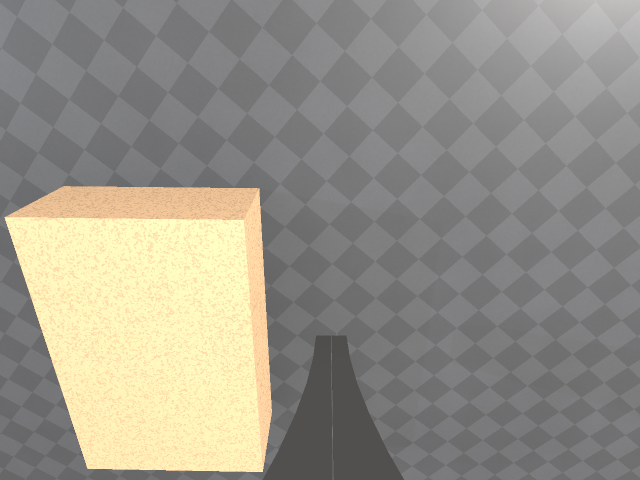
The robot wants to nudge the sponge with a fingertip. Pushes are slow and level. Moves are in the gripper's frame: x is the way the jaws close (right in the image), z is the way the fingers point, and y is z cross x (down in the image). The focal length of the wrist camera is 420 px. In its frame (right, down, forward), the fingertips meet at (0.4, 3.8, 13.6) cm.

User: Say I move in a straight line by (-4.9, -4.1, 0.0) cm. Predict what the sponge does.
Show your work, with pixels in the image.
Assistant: The push goes from (331, 355) to (160, 243).
In the image, it goes mostly left.
The center of mass is at (168, 336). Projected to the push's height, it's at (159, 353).
The push's line passes above the center of mass.
Pushing left, above the center of mass, turns it counterclockwise.
Answer: It slides, and turns counterclockwise by about 30° (seen from above).
